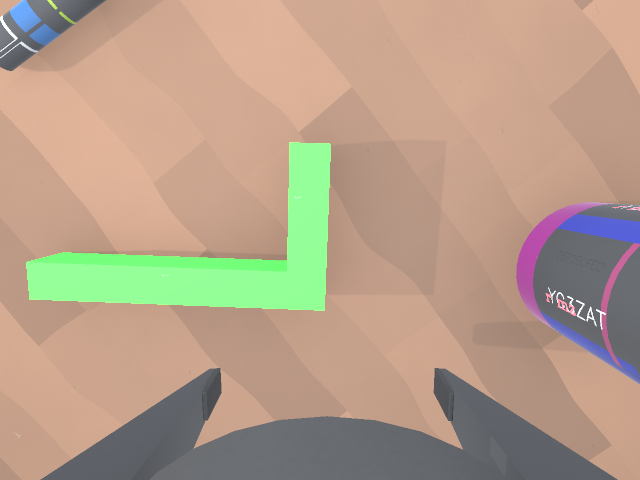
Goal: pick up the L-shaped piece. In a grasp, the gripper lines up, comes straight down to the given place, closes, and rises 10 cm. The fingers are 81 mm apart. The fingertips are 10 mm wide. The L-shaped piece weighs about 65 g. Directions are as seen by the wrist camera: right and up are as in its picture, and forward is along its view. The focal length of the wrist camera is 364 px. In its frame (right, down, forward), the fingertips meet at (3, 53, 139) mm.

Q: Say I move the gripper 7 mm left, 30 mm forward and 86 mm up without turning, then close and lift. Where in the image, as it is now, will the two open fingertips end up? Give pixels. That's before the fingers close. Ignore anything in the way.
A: (223, 170) and (398, 169)

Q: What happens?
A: It's held firmly, and lifts cleanly.

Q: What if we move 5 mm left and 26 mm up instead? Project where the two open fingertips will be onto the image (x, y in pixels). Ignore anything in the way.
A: (209, 313) and (421, 312)

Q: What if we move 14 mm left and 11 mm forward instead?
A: (193, 370) and (390, 370)
